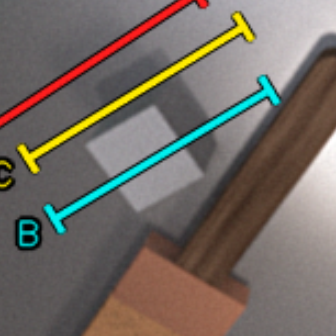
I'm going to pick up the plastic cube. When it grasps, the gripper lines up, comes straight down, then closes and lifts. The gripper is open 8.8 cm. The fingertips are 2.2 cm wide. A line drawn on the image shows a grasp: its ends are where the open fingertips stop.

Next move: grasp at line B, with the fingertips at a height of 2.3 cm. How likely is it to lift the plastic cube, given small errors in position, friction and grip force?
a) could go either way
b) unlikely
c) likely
c
